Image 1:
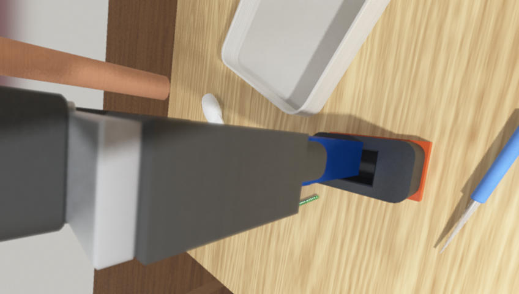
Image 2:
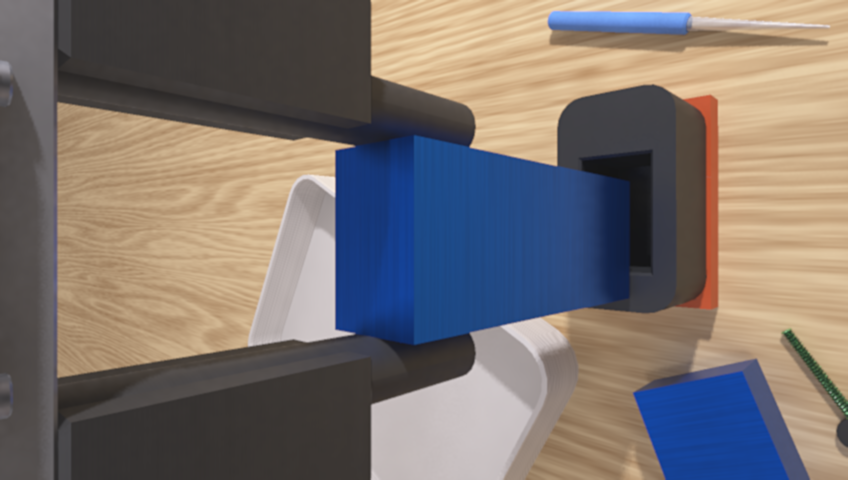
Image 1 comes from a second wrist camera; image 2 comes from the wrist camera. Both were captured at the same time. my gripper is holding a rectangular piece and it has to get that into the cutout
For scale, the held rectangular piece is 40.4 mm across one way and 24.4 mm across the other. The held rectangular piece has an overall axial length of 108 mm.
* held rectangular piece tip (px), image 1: [334, 154]
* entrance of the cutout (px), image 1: [346, 163]
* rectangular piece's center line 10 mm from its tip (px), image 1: [329, 154]
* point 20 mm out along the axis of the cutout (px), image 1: [334, 164]
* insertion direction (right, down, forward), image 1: [0.68, 0.00, 0.73]
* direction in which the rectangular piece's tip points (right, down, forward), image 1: [0.68, 0.00, 0.74]
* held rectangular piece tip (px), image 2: [595, 239]
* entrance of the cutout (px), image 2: [613, 214]
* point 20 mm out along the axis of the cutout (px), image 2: [588, 212]
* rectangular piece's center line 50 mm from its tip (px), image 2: [521, 239]
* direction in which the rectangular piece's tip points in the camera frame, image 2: [0.68, 0.00, 0.74]
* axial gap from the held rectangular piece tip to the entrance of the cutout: 0.0022 m
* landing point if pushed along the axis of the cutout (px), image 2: [598, 239]
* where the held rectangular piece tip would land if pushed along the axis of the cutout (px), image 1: [336, 154]
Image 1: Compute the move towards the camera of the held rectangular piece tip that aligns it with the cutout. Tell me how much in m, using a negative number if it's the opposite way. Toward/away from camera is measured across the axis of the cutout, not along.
0.0077
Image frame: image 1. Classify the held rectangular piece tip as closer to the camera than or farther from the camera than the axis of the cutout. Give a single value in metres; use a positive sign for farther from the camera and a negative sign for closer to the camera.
0.0077
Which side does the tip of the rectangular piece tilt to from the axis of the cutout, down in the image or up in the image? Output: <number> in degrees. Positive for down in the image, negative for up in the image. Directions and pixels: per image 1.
0
